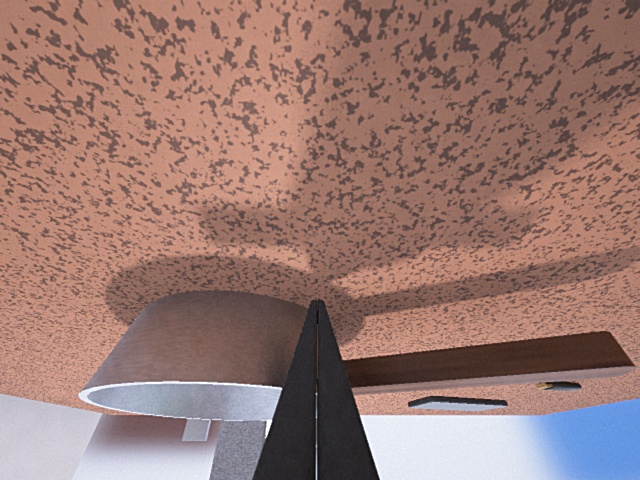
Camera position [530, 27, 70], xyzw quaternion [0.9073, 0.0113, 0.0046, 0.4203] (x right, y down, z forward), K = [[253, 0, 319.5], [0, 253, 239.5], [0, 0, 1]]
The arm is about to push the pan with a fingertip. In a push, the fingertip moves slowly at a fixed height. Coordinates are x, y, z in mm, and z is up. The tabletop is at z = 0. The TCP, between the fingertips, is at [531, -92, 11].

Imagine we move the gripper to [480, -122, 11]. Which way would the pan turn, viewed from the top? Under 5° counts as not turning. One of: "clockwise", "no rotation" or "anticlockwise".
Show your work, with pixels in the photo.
The push goes from [317, 302] to [231, 324].
In the photo, it goes mostly left.
The center of mass is at [248, 356]. Projected to the push's height, it's at [249, 347].
The push's line passes above the center of mass.
Pushing left, above the center of mass, turns it counterclockwise.
Answer: anticlockwise
